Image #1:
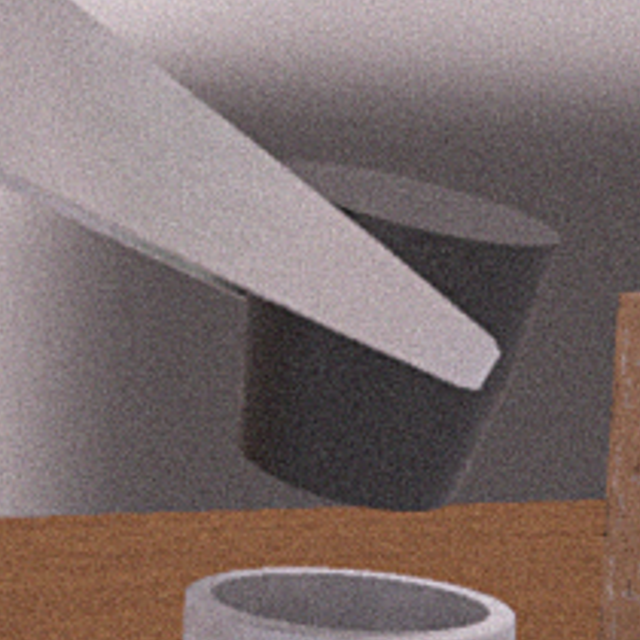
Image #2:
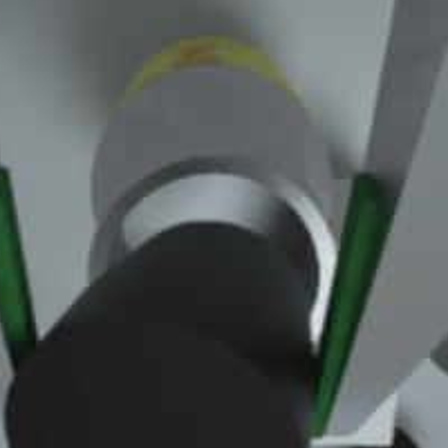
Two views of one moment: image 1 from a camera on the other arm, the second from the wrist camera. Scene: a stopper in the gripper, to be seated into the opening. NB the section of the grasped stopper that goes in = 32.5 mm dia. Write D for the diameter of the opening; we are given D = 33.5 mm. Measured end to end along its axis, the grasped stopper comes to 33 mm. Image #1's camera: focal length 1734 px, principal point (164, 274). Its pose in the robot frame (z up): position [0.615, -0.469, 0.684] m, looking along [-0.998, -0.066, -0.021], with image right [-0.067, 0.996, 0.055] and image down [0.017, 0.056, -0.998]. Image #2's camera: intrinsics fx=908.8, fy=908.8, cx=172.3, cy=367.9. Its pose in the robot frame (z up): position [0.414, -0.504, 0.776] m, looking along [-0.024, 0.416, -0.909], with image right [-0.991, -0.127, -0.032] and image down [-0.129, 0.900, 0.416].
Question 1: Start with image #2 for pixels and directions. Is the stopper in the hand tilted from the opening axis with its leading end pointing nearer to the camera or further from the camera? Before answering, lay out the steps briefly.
Leading end at (213, 308)
30 mm back along its center line: (157, 436)
If it were straight, that would be at (216, 406)
The difference has a component of 33.8 px further from the camera
At about 7.96 px/mm, that's 33.8 / 7.96 = 4.2 mm
Its tail end leans asin(4.2 / 30) = 8° that way, so its leading end points nearer to the camera
Final answer: nearer
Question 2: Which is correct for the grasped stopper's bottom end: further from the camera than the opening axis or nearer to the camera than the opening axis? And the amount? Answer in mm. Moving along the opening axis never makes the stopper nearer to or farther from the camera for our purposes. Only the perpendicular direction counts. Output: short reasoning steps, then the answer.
Image #2: leading end at (213, 308), opening at (212, 280)
Image #1: leading end at (344, 465), opening at (349, 600)
Let g be the gap along the axis, d the offset away from image #2's camera, and s the offset to the right in image #2
s ≈ 0.1 mm
In image #2 it looks 3.9 mm out along the axis: 0.33 g + 0.95 d = 3.9
In image #1 it looks 15.8 mm out along the axis: 0.98 g + 0.04 d + 0.19 s = 15.8
Solving: g = 16.2 mm, d = -1.5 mm
Final answer: nearer, 1.5 mm
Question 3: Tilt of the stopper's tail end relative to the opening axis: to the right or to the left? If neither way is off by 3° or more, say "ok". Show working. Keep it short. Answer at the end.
Leading end at (213, 308)
30 mm back along its center line: (157, 436)
If it were straight, that would be at (216, 406)
The difference has a component of 60.3 px to the left
At about 8.99 px/mm, that's 60.3 / 8.99 = 6.7 mm
Its tail end leans asin(6.7 / 30) = 13° that way, so its leading end points to the right
Final answer: left
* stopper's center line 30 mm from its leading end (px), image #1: (406, 227)
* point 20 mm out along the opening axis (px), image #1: (358, 434)
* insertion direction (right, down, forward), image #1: [-0.05, 1.00, 0.02]
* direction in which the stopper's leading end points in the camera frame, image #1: [-0.22, 0.95, 0.23]
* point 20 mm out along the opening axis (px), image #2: (213, 328)
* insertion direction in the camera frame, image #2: [0.03, -0.42, 0.91]
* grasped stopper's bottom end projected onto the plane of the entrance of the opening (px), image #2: (212, 271)
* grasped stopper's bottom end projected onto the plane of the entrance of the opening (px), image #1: (337, 599)
